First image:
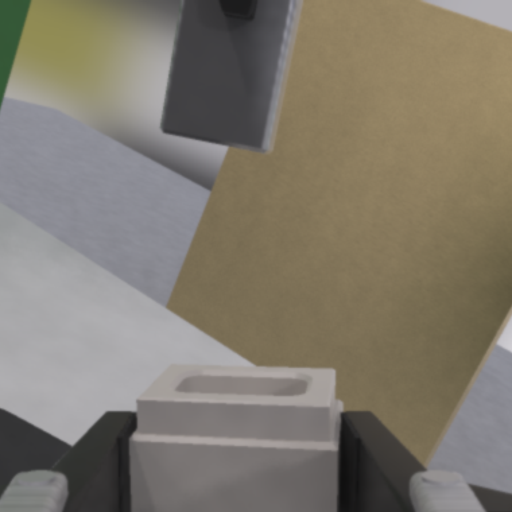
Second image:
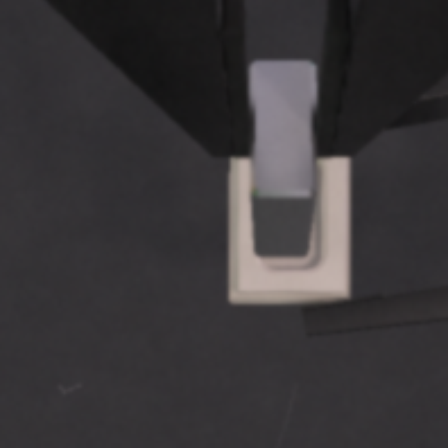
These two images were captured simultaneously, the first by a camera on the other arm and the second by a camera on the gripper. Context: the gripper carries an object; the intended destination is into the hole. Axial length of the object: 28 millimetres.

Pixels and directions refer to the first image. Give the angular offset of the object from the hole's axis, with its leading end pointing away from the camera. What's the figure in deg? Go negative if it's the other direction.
1
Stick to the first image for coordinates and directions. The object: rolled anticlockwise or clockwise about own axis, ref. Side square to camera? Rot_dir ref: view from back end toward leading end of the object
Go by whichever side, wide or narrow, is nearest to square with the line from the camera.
Clockwise
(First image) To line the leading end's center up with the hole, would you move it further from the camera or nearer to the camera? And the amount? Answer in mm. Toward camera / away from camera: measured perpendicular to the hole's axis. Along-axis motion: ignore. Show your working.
Leading end at (216, 144), hole at (241, 382)
Gap along the axis ≈ 43.0 mm
Pushed straight in, it lands at (221, 376)
Its miss has a component of 6.1 px further from the camera
Scale that way ≈ 1.5 px/mm
Offset = 6.1 / 1.5 = 4.1 mm
So: 4.1 mm nearer
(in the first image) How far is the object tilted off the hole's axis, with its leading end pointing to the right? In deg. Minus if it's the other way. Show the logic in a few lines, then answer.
Leading end at (216, 144)
20 mm back along its center line: (238, 26)
If it were straight, that would be at (213, 24)
The difference has a component of 24.1 px to the right
At about 5.81 px/mm, that's 24.1 / 5.81 = 4.1 mm
Its back end leans asin(4.1 / 20) = 12° that way, so its leading end points to the left
So: -12
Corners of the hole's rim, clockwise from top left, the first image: (186, 370), (309, 374), (303, 395), (169, 390)
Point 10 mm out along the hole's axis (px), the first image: (240, 329)
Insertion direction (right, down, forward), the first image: [0.02, 0.98, 0.22]
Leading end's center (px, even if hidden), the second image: (281, 200)
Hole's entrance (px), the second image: (291, 211)
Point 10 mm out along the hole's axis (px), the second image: (293, 204)
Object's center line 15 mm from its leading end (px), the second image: (282, 164)
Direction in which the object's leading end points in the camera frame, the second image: [0.00, 0.21, 0.98]
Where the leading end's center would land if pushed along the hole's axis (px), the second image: (275, 233)
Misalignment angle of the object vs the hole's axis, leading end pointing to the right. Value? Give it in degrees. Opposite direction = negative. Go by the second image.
1
